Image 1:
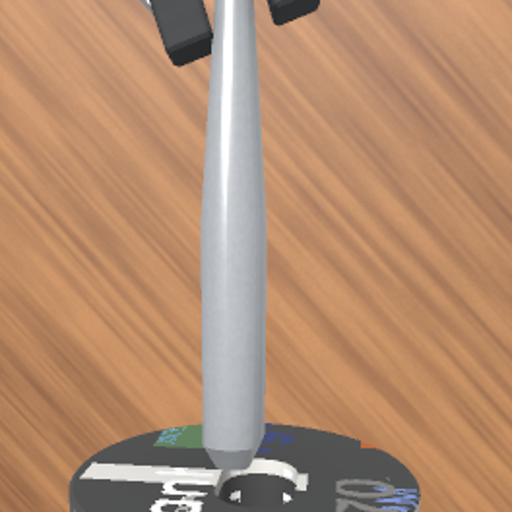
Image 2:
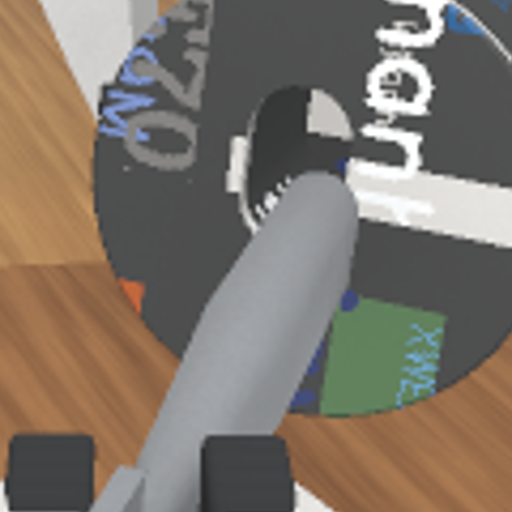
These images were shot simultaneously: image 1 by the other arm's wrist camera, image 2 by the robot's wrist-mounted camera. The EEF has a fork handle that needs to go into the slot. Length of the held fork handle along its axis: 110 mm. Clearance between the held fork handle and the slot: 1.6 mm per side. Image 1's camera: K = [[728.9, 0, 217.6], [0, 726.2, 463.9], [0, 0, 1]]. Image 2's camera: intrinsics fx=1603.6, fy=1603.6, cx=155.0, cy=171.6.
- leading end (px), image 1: (234, 462)
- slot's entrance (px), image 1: (257, 481)
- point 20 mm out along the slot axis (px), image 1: (259, 351)
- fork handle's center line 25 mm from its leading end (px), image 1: (234, 303)
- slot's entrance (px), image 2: (294, 169)
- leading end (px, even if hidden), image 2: (322, 227)
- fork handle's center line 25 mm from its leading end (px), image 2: (271, 317)
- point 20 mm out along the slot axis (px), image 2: (250, 213)
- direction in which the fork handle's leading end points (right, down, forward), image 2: [0.30, -0.32, 0.90]
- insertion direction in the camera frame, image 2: [0.30, -0.23, 0.93]
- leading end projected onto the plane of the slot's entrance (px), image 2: (323, 226)
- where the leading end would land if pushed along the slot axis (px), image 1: (234, 466)
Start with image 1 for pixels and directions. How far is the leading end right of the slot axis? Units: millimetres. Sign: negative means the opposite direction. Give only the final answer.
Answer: -4
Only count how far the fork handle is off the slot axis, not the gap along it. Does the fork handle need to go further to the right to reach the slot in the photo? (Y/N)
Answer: Y
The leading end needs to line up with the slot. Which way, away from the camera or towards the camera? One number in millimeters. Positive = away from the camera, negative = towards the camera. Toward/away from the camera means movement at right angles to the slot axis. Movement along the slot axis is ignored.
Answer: -6
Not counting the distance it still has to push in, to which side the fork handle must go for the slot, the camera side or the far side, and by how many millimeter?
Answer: To the camera side, 6 mm.
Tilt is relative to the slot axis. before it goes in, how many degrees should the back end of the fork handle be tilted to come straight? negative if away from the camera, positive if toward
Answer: +5.8°
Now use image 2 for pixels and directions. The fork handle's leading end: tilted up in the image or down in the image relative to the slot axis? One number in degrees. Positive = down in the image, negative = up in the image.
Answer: -5.8
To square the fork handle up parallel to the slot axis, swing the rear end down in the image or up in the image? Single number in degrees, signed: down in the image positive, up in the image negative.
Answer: -5.8
